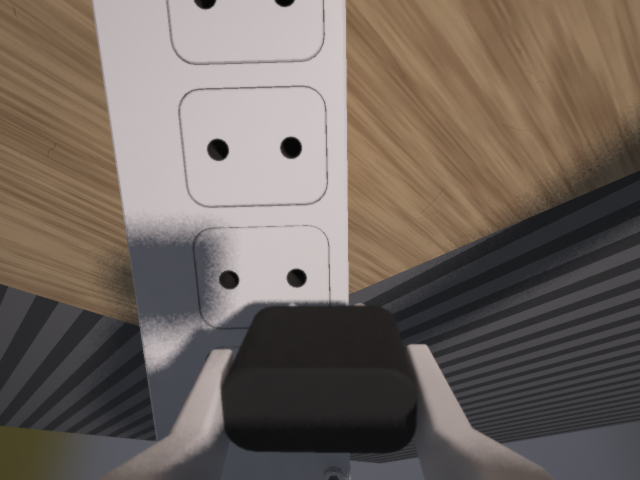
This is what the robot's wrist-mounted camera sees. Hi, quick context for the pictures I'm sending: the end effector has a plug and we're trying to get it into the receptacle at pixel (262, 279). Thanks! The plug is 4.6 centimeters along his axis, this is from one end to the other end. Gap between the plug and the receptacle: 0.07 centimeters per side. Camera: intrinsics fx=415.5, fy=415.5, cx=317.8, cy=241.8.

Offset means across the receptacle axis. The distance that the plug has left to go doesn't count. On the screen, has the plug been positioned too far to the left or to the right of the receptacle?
It has been positioned too far to the right.
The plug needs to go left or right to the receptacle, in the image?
Left
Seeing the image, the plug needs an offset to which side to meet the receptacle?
The left
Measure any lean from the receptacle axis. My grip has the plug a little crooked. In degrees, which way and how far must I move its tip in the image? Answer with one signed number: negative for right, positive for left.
3°
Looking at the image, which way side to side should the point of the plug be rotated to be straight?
Left
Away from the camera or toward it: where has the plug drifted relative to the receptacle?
Away from it
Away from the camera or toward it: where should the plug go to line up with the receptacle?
Toward it
